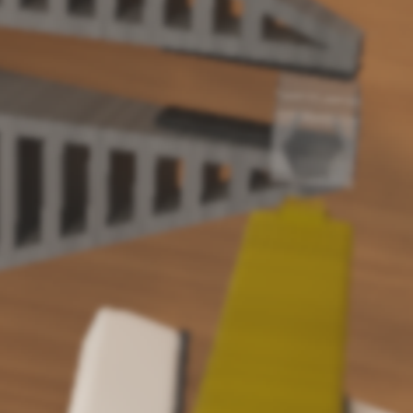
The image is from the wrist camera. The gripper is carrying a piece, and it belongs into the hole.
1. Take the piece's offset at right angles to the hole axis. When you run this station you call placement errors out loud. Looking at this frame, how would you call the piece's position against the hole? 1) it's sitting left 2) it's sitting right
1
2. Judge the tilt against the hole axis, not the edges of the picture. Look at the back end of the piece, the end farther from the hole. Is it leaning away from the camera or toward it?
Toward it
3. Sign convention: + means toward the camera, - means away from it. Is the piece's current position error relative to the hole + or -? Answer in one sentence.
The error is +.
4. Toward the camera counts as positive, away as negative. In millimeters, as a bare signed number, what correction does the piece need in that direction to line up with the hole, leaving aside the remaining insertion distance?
-1.0
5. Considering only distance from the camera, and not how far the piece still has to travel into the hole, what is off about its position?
It is too close to the camera
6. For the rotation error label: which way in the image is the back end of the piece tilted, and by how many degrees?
Left, 2°
